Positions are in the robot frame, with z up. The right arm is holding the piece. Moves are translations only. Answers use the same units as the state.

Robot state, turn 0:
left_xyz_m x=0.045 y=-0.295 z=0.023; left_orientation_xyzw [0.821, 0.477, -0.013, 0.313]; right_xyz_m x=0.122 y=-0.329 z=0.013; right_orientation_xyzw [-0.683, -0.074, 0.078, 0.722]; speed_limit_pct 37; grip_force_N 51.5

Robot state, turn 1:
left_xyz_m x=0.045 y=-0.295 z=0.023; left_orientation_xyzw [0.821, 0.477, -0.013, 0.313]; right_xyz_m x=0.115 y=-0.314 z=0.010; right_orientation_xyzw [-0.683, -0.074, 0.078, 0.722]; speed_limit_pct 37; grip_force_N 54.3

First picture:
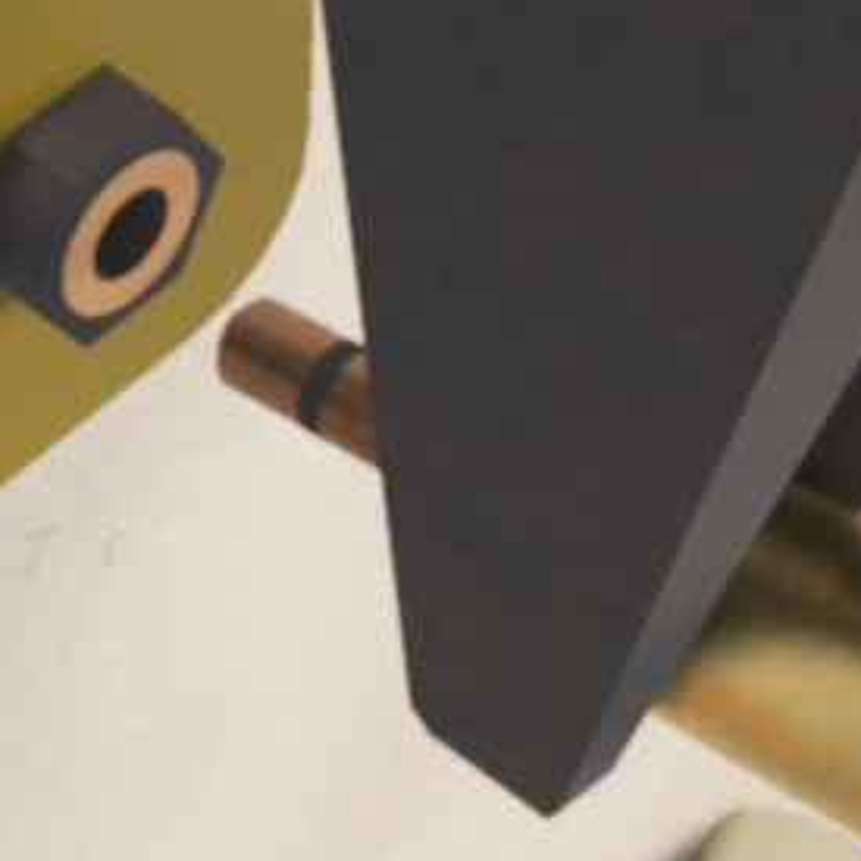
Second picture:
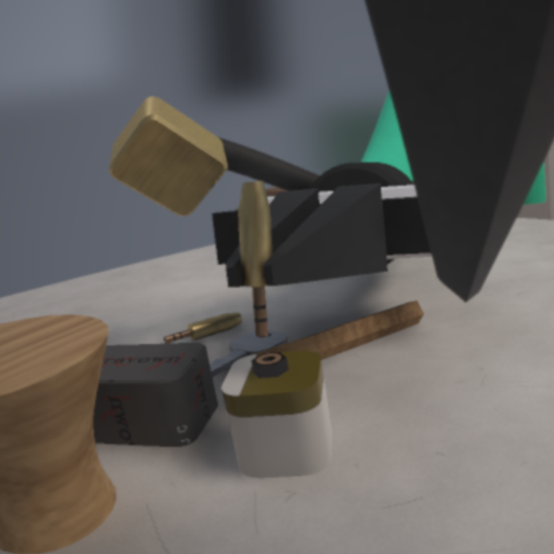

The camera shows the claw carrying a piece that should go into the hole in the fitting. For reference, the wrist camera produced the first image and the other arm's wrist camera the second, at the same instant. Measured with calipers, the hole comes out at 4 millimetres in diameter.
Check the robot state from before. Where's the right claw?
x=0.115 y=-0.314 z=0.010
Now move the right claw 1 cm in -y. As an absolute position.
x=0.115 y=-0.324 z=0.010
